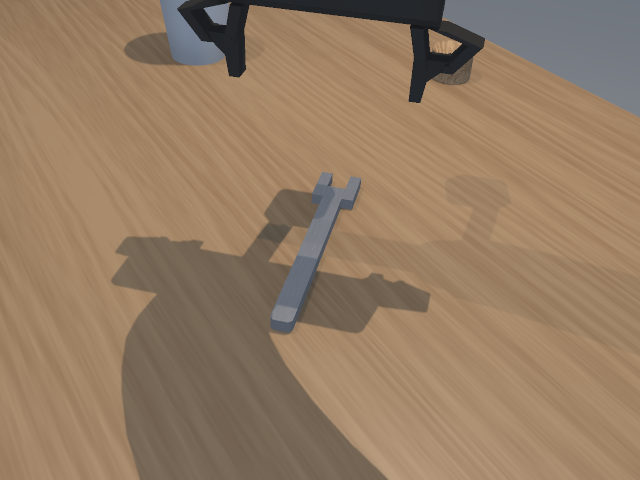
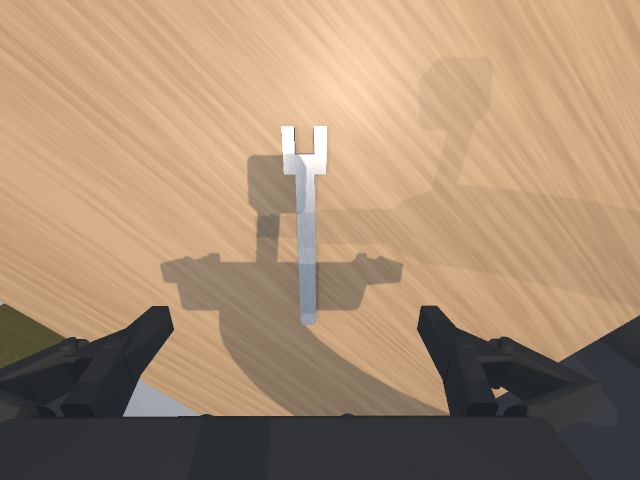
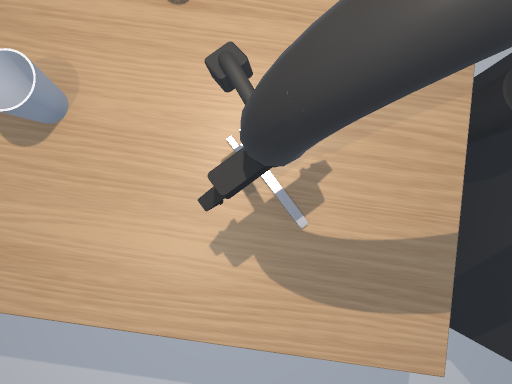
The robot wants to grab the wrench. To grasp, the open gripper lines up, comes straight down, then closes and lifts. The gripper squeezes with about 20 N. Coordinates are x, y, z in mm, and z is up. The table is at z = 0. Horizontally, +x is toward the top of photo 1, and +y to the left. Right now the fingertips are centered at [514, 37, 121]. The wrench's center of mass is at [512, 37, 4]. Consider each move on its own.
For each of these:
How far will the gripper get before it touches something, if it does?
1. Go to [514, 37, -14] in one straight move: About 122 mm
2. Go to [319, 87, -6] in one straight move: About 227 mm
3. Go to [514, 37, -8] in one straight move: About 122 mm
